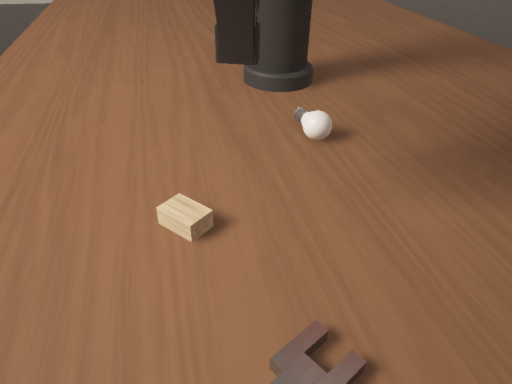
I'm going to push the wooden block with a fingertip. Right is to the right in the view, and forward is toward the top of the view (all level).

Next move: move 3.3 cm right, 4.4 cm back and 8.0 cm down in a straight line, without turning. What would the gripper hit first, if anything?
Nothing
